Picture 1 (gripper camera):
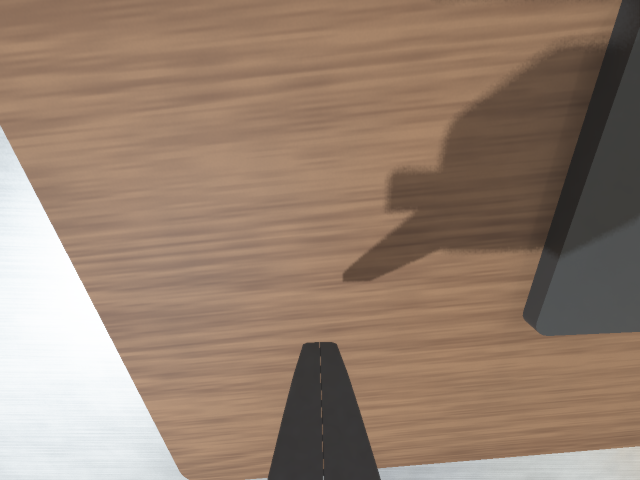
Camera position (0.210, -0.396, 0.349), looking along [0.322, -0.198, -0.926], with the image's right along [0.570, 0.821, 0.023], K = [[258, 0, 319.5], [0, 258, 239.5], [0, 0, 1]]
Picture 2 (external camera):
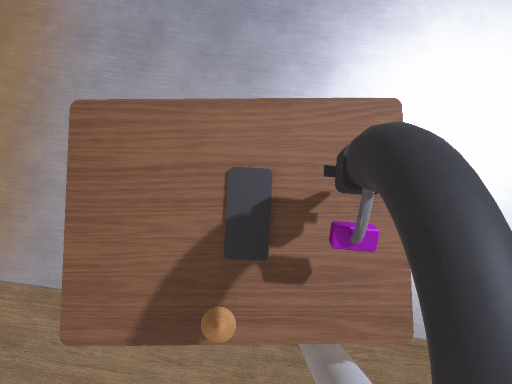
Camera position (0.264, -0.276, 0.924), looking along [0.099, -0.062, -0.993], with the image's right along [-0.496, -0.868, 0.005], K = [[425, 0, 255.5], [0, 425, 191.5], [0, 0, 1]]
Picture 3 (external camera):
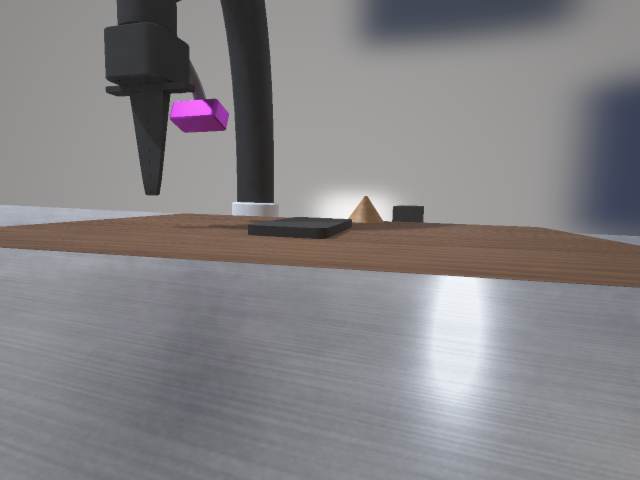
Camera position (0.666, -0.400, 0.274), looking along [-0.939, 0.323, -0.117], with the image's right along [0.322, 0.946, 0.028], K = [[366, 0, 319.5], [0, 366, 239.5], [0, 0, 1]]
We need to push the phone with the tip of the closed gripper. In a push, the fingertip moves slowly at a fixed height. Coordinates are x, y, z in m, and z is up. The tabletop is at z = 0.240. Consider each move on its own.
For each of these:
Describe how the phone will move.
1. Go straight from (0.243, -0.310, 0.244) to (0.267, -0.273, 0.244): It slides, and turns clockwise by about 20° (seen from above).
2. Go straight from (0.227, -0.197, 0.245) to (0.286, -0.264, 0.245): It slides along with almost no turn.
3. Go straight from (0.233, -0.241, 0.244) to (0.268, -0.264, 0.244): It slides along with almost no turn.
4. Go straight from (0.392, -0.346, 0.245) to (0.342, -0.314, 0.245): It slides along with almost no turn.
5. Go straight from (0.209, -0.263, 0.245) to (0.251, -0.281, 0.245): It slides along with almost no turn.
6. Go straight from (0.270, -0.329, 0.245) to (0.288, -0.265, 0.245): It slides, and turns clockwise by about 35° (seen from above).
